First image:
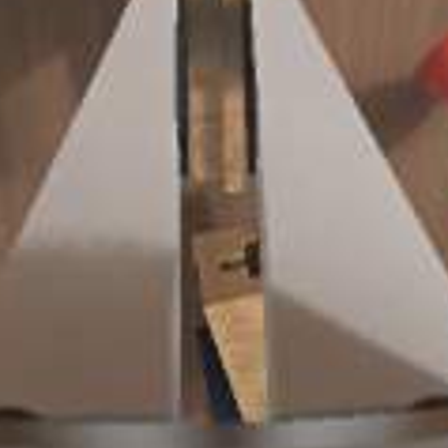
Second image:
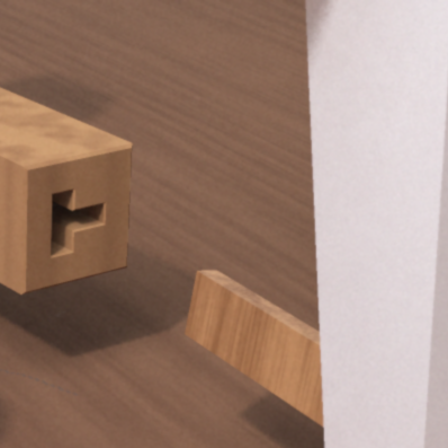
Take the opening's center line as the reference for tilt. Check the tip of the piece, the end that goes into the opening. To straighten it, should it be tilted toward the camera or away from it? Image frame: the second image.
Toward the camera

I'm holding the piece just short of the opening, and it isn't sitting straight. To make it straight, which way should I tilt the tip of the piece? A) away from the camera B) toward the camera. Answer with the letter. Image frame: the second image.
B

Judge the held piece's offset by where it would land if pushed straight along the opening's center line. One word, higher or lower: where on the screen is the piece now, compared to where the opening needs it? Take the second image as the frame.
lower

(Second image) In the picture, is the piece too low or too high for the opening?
It's too low in the picture.

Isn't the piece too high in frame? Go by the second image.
No

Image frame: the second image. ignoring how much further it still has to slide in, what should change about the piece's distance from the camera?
make it closer

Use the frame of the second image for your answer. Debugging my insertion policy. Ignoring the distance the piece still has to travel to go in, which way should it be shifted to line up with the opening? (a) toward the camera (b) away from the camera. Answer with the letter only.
a

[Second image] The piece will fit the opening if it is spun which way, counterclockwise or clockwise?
counterclockwise

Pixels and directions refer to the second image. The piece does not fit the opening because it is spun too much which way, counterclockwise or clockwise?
clockwise

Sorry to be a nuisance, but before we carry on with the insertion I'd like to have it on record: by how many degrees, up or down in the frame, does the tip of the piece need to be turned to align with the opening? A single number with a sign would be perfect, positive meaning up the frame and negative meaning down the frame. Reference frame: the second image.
-3°

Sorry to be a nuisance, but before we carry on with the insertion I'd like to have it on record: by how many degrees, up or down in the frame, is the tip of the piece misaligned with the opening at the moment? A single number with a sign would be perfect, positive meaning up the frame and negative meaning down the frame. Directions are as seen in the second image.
+3°
